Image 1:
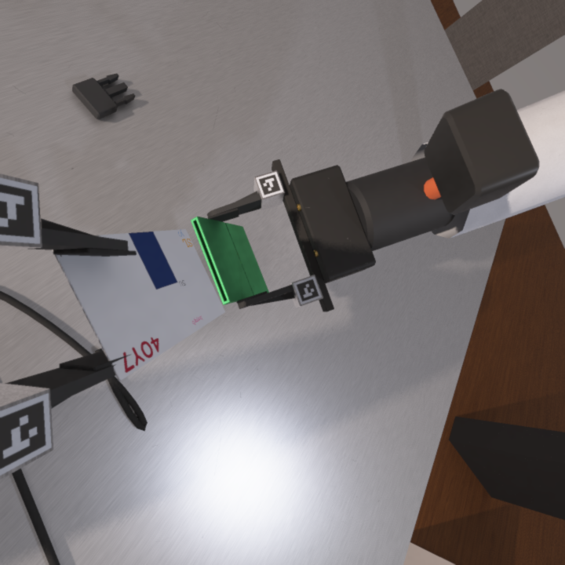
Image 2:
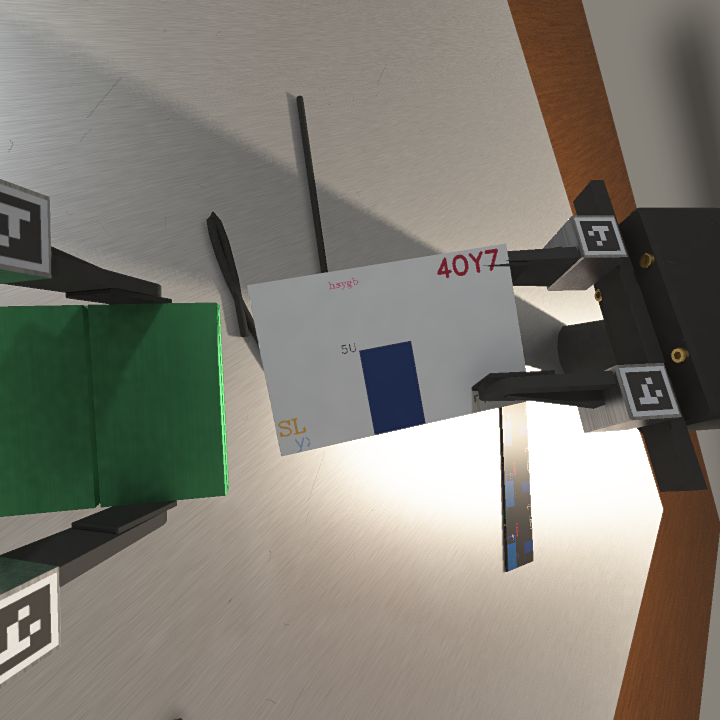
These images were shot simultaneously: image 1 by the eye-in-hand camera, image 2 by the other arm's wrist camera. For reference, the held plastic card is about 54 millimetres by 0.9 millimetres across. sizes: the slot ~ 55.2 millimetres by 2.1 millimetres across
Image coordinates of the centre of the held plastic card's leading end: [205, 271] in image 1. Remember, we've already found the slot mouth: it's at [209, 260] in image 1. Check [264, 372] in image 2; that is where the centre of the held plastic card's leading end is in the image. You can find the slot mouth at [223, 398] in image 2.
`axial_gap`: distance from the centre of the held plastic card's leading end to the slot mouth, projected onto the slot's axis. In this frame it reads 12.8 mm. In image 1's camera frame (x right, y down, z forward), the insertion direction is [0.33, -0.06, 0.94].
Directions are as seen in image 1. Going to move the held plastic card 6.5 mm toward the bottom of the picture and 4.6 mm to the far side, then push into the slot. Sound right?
No. That move goes the wrong way. Tilt the held plastic card's tail end 7.5 degrees toward the top of the picture and 4.0 degrees to the far side, pivoting on its tip. Shift the held plastic card 6.5 mm toward the top of the picture and 4.6 mm to the far side. Then slide it straight in.

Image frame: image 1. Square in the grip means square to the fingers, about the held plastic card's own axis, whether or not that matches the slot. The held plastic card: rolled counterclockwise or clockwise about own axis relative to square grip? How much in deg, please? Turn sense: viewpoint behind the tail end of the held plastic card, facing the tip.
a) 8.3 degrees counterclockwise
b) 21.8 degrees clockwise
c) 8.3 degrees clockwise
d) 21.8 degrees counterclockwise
d
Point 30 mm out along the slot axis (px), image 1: [180, 260]
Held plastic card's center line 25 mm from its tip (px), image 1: [182, 278]
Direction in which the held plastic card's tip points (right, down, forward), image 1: [0.26, -0.19, 0.95]
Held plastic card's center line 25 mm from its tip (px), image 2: [343, 356]
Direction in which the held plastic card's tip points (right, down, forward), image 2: [-0.97, 0.19, -0.15]
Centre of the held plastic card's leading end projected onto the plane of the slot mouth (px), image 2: [221, 374]
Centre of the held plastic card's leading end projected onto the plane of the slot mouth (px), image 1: [216, 270]

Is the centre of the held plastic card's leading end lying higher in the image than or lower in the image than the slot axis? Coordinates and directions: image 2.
Higher

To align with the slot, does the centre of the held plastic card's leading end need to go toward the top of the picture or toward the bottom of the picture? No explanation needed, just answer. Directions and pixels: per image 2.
Down
